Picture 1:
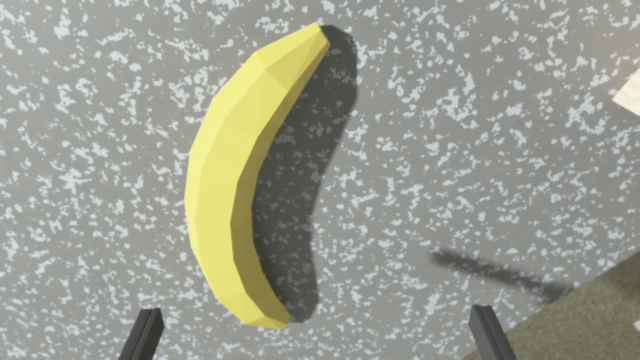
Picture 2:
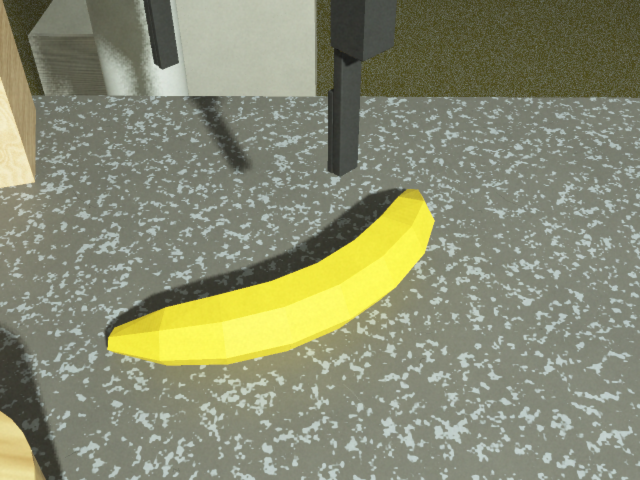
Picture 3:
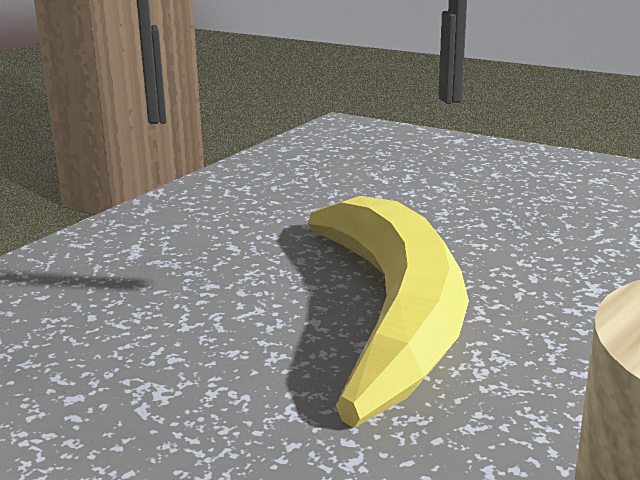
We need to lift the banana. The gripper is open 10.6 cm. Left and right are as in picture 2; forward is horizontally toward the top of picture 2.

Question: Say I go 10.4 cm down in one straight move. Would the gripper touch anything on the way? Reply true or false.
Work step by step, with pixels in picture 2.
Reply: Path of the gripper's tip: (245, 111) to (260, 289)
Height above the table: 8.7 cm to -1.6 cm
After 6.1 cm, a finger hits the banana at (335, 281).
Answer: true
